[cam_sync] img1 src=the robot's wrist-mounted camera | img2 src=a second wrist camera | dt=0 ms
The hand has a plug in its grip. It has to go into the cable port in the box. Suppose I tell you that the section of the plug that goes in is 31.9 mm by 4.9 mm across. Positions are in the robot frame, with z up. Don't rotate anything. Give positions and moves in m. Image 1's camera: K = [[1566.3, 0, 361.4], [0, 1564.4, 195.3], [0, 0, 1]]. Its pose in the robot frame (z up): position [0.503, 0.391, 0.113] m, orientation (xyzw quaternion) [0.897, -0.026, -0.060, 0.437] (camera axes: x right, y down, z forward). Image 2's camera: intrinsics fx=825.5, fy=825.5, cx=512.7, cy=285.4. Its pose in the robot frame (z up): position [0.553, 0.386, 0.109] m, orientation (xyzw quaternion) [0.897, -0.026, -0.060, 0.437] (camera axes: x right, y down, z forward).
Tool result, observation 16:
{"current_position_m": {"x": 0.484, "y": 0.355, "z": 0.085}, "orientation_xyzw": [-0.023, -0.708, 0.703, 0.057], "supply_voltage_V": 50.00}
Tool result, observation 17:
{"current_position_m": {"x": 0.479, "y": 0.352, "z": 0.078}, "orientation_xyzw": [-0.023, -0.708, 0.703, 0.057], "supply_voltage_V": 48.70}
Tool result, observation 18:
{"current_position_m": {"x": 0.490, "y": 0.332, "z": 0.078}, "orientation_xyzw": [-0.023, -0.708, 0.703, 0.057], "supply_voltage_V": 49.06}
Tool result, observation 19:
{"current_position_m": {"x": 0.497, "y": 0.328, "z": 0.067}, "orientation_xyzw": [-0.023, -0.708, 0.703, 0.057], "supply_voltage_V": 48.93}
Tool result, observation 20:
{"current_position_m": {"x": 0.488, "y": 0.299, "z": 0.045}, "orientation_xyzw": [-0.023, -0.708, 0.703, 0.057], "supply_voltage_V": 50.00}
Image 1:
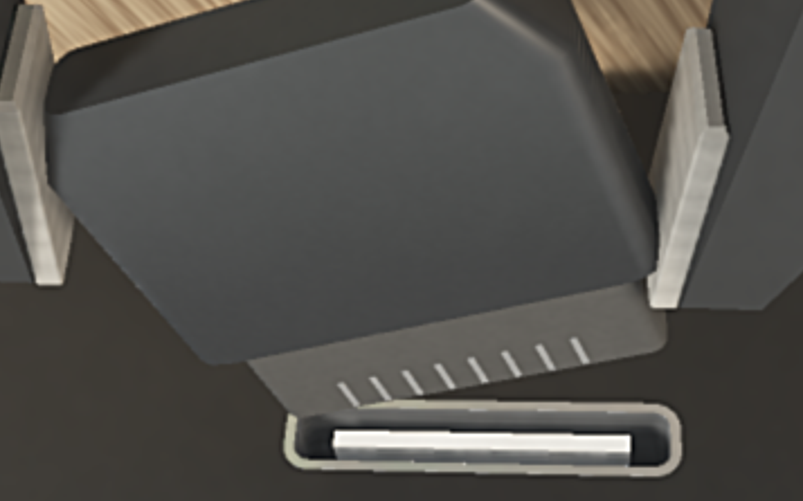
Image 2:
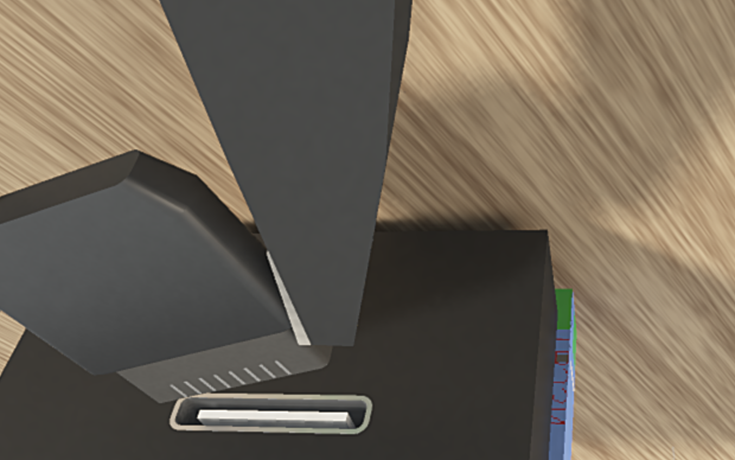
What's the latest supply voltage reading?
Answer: 50.00 V
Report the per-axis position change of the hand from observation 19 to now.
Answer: {"x": -0.009, "y": -0.029, "z": -0.022}
